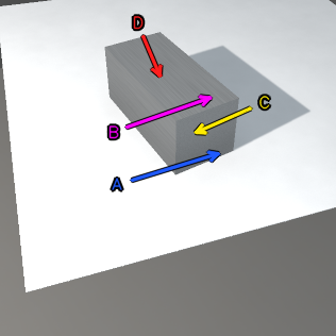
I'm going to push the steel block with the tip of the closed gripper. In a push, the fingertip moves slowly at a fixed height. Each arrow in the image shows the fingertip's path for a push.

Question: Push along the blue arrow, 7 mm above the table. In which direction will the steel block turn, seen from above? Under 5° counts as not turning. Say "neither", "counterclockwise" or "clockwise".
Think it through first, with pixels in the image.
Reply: The push goes from [132, 180] to [218, 153].
In the image, it goes mostly right.
The center of mass is at [167, 97]. Projected to the push's height, it's at [167, 114].
The push's line passes below the center of mass.
Pushing right, below the center of mass, turns it counterclockwise.
Answer: counterclockwise
